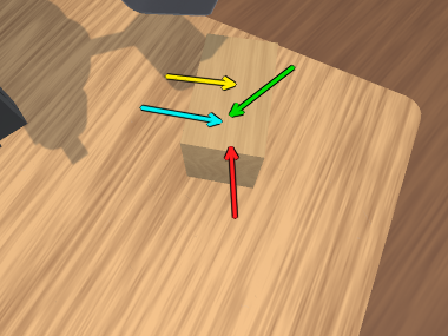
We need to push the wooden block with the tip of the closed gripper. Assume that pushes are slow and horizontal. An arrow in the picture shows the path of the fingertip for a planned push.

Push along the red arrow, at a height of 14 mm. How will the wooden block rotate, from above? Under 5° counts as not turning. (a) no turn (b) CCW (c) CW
a
